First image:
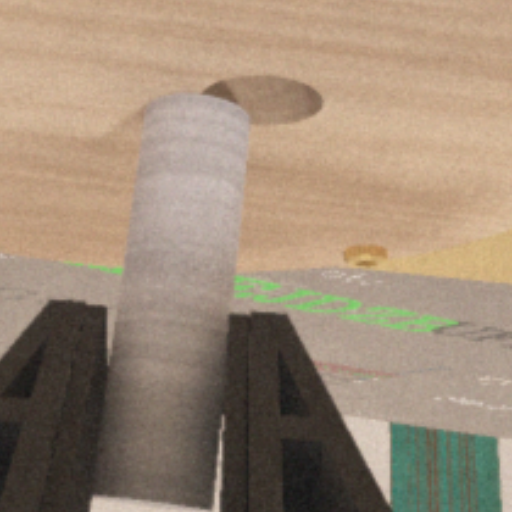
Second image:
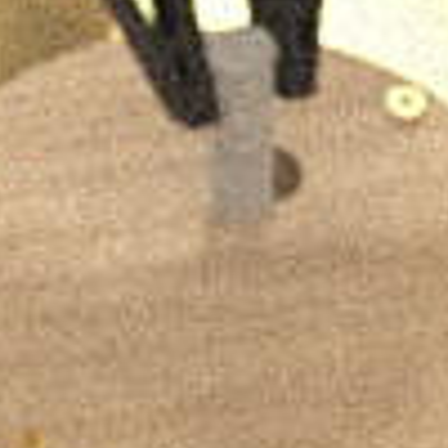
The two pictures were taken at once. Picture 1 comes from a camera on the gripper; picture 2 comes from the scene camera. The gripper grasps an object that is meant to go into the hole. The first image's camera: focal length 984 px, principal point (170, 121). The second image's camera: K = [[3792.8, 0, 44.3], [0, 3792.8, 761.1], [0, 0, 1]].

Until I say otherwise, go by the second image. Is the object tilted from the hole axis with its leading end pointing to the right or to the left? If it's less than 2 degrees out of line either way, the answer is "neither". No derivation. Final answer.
right

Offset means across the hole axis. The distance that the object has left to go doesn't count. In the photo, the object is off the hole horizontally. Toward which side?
The left side

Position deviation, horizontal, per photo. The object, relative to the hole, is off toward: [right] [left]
Left

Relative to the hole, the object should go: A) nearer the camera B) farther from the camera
B

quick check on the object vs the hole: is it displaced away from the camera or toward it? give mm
toward the camera, 5.9 mm

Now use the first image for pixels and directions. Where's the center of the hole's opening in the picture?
(261, 101)

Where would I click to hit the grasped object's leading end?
(197, 116)

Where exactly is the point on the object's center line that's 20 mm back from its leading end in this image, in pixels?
(174, 313)

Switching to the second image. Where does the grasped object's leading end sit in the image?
(241, 198)

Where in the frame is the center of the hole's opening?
(268, 174)

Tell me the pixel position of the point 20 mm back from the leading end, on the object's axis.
(241, 118)

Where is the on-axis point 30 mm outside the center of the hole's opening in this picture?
(279, 53)

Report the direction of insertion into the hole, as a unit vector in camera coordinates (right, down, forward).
[-0.01, 0.51, 0.86]

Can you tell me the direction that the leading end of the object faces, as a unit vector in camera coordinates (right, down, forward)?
[0.05, 0.51, 0.86]

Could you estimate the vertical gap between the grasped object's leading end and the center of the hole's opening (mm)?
0.4

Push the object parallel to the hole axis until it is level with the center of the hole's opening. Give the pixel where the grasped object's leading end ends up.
(241, 200)

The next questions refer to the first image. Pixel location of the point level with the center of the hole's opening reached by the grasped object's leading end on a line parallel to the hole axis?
(197, 112)
